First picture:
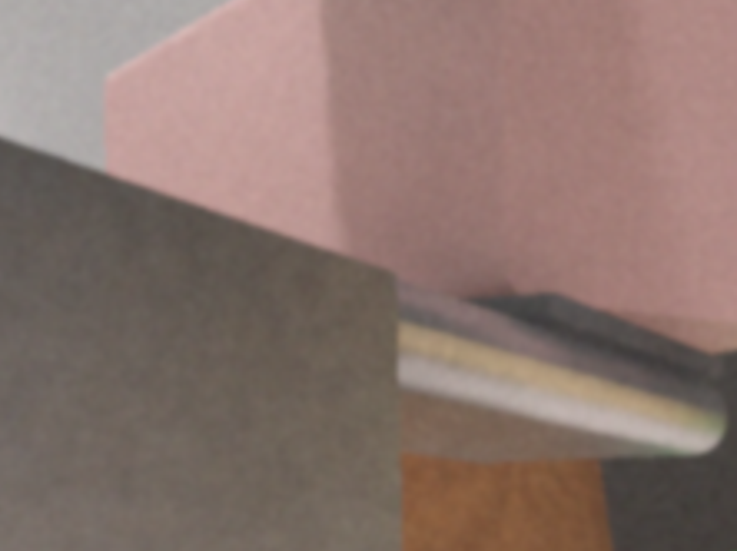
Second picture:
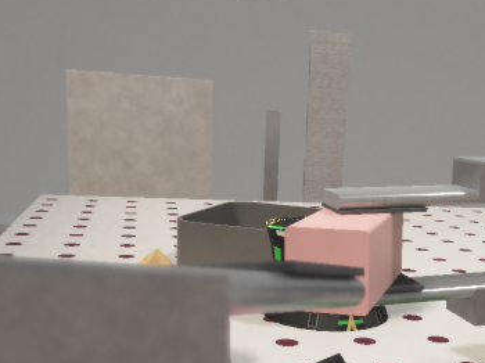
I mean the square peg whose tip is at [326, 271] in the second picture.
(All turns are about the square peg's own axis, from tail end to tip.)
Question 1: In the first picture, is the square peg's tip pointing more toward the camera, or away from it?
Away
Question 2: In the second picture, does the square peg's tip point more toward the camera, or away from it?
Toward
